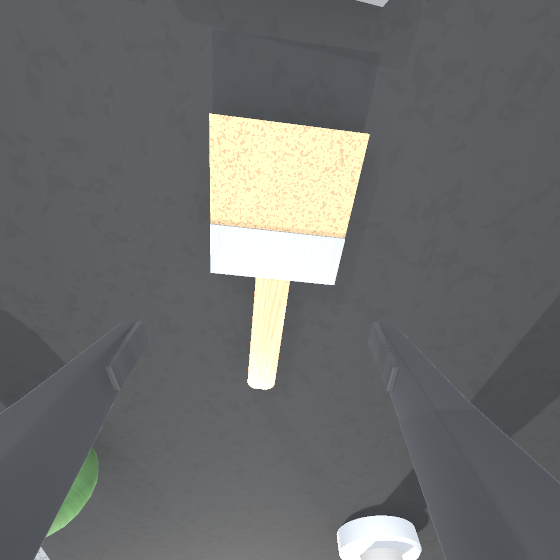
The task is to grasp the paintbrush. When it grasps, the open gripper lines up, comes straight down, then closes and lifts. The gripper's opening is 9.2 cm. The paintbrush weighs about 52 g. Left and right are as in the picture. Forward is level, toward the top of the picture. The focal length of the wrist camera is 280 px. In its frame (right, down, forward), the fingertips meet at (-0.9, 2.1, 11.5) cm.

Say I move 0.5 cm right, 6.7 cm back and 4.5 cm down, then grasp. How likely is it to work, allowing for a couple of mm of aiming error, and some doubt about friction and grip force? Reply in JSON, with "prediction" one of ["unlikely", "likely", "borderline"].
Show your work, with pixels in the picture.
Open fingertips: (205, 366) and (342, 366)
Their height above the table: 0.6 cm
Way in: clear.
The fingers overlap it by 0.6 cm from their tips.
Width at the pads: 1.8 cm
Once gripped, the pads press on it head-on.
Weight: about 52 g
Center of mass: (275, 255), 8.3 cm horizontally from the middle of where it's gripped
The pads can hold that.
Answer: {"prediction": "likely"}
